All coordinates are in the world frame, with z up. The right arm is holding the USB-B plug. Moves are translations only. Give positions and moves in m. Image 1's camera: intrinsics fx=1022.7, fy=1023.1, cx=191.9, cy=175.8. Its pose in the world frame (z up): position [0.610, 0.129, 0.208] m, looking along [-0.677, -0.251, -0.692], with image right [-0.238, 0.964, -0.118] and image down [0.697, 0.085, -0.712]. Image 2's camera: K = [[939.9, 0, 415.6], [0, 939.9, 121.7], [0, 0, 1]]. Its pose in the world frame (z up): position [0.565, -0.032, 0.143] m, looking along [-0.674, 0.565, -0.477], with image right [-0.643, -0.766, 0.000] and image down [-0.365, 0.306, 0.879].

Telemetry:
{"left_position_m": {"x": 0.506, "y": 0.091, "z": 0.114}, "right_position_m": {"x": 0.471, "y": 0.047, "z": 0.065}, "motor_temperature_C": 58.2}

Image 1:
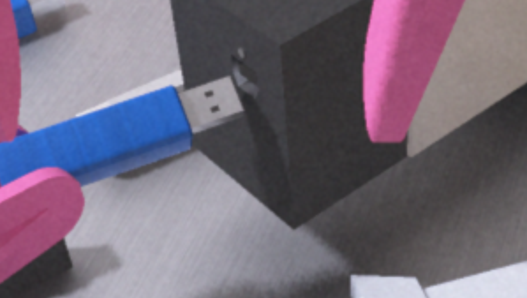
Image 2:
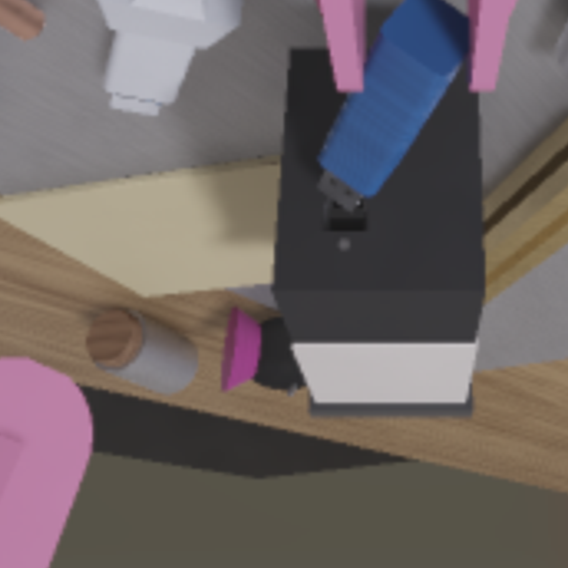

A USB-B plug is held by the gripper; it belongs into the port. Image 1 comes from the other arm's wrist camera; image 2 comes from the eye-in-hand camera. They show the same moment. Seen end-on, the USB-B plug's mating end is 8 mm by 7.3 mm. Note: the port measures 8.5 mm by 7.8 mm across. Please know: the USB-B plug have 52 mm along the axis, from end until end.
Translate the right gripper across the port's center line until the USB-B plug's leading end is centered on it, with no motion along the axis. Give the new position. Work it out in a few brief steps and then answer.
Now at {"x": 0.471, "y": 0.047, "z": 0.065}
Move by {"x": 0.000, "y": 0.000, "z": 0.004}
x: 0.471 + 0.000 = 0.471
y: 0.047 + 0.000 = 0.047
z: 0.065 + 0.004 = 0.069
Final answer: {"x": 0.471, "y": 0.047, "z": 0.069}
